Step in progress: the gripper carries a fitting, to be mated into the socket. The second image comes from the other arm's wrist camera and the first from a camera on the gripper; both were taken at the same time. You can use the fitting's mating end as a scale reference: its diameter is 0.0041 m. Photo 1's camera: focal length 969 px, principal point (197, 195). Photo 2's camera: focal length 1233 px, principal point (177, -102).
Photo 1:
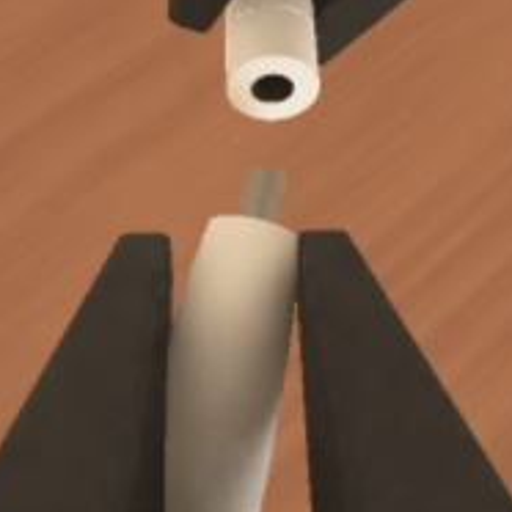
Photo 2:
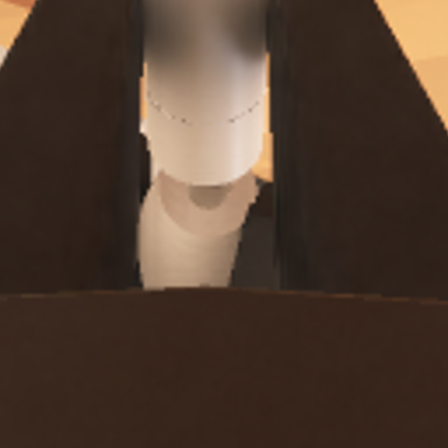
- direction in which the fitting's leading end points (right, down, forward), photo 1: [0.23, -0.92, 0.31]
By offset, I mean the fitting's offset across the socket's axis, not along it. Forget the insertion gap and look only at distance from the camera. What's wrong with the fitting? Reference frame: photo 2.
Too far from the camera.
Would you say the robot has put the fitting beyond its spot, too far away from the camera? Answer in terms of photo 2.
Yes
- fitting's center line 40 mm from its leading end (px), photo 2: (180, 270)
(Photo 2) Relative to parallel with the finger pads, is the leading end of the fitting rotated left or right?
right
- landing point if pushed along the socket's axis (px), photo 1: (264, 113)
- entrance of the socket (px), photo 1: (272, 88)
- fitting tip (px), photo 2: (215, 167)
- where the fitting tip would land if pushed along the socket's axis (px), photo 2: (215, 105)
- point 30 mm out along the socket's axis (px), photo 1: (285, 343)
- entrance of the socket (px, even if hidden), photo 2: (205, 139)
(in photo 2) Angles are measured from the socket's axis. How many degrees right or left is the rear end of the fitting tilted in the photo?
6° left.
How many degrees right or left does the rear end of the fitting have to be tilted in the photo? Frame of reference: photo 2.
6° right.
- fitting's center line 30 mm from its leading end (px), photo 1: (200, 467)
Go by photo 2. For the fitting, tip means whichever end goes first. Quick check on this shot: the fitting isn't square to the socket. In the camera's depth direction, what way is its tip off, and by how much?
Toward the camera, 21°
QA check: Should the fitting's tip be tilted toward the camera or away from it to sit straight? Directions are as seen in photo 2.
The tip should be tilted 21° away from the camera.
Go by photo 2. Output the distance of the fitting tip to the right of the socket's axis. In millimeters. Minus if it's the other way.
0.8
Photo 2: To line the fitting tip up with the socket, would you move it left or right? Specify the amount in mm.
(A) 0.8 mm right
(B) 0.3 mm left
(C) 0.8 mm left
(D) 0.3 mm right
C
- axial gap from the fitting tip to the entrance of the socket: 8.5 mm
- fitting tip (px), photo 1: (267, 174)
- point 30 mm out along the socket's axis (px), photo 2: (205, 335)
